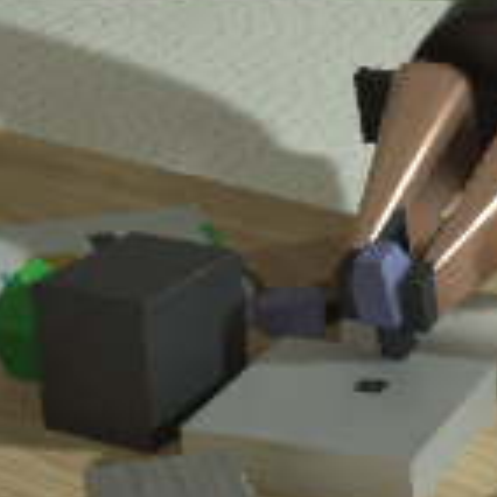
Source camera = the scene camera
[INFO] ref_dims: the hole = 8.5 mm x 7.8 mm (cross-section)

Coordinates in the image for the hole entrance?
(369, 386)
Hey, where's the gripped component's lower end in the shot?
(399, 351)
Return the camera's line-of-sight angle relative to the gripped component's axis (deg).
60 degrees
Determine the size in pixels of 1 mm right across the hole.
4.0
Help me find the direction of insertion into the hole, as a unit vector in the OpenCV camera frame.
[0.04, 0.92, 0.40]
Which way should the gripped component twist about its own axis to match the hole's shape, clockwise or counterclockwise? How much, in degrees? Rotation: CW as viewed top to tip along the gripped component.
Hard to tell from this view: somewhere between 17 degrees clockwise and 36 degrees counterclockwise. A closer look or another angle would help.
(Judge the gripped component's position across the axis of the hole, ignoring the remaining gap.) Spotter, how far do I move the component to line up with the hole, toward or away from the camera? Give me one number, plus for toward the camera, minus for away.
+19.5 mm
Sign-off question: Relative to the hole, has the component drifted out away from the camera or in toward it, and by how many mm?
Out away from the camera, 19.5 mm
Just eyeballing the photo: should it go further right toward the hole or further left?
It should go further left.
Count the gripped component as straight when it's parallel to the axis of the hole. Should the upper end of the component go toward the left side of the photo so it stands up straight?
No
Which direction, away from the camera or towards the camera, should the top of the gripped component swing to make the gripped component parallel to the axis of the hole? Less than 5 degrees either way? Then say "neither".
away
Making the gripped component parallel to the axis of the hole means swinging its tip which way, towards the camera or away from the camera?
towards
